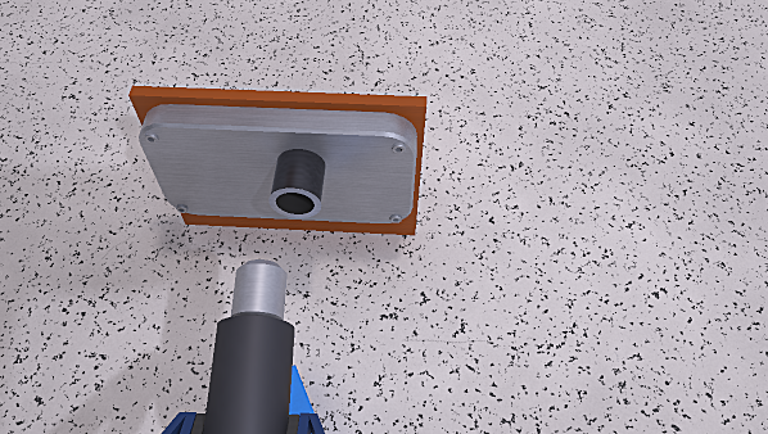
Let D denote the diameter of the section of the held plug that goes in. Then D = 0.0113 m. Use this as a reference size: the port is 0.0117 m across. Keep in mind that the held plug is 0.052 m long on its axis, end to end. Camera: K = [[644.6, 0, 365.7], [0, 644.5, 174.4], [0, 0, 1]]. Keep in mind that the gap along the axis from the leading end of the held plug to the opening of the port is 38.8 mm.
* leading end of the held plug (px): [262, 266]
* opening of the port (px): [295, 203]
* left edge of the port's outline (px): [275, 200]
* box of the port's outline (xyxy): [275, 192, 314, 214]
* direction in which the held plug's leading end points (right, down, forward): [0.01, -0.87, 0.50]
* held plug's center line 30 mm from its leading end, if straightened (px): [237, 400]
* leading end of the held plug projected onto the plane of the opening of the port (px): [286, 134]

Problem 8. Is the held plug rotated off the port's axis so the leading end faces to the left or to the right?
left

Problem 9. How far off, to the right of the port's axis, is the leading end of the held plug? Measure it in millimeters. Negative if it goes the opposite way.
-5.6

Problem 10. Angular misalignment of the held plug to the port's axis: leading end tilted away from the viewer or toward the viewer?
toward

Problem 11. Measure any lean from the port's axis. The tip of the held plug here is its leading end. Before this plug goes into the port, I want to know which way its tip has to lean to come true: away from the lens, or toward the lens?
Away from the lens

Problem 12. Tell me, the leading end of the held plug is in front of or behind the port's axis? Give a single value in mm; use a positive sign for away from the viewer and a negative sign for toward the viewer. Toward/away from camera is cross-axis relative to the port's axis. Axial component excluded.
-31.3

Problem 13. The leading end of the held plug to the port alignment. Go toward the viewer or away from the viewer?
away
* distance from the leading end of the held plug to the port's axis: 31.8 mm
